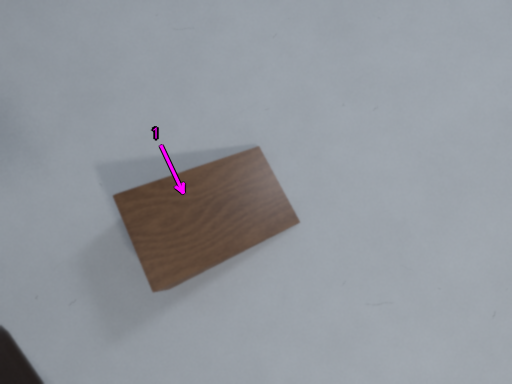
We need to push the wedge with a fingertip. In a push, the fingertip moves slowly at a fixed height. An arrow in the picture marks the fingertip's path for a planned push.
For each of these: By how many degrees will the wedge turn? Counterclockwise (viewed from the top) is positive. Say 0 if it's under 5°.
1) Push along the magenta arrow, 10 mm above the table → 0
